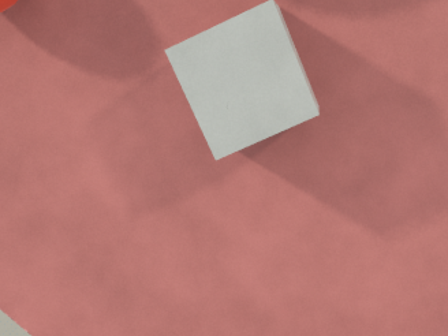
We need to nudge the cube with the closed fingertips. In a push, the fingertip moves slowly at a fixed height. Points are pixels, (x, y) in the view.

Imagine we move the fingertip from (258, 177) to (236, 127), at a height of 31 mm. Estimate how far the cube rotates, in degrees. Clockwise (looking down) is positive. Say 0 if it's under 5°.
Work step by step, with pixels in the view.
In the view, it goes mostly up.
The center of mass is at (248, 80).
The push's line passes left of the center of mass.
Pushing up, left of the center of mass, turns it clockwise.
Answer: 24
